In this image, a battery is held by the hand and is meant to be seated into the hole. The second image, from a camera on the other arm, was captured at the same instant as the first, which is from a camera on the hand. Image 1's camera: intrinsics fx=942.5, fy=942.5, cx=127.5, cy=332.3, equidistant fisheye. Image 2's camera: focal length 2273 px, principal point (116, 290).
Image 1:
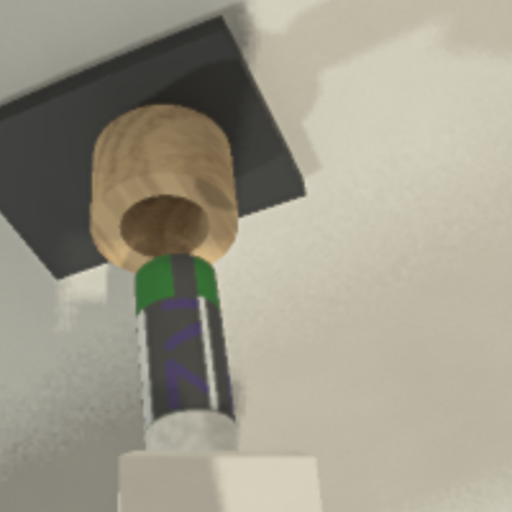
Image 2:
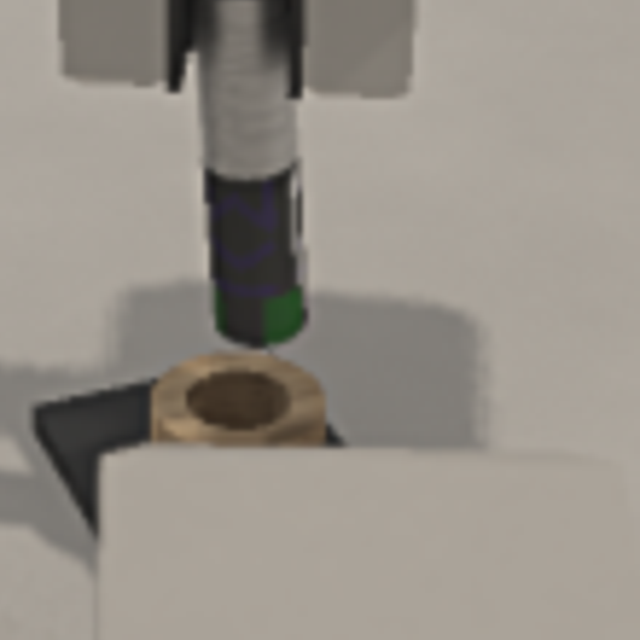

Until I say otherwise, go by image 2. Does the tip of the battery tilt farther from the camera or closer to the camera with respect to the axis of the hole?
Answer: Farther

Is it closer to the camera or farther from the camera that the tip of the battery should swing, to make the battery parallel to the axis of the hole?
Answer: Closer

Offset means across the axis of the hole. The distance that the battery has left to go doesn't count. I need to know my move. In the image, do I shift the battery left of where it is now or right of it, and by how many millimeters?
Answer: Left of it, 2.3 mm

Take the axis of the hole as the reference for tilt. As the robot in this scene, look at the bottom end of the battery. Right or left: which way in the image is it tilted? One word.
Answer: right

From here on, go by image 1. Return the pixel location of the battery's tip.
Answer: (174, 277)

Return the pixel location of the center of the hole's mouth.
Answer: (164, 227)

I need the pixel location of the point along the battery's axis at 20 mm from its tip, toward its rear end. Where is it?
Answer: (188, 414)

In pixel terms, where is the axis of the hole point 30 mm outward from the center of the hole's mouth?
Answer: (171, 409)

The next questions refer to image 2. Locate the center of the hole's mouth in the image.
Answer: (238, 399)

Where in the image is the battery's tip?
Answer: (260, 323)

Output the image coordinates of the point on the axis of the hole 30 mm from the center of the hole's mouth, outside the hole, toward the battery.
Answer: (243, 173)

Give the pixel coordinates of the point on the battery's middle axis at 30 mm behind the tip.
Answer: (246, 92)

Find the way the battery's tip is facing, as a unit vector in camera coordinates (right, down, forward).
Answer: [0.09, 0.82, 0.57]

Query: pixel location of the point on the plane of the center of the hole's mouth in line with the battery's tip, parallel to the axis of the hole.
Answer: (258, 405)

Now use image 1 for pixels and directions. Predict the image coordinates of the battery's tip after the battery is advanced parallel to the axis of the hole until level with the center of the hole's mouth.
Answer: (172, 215)
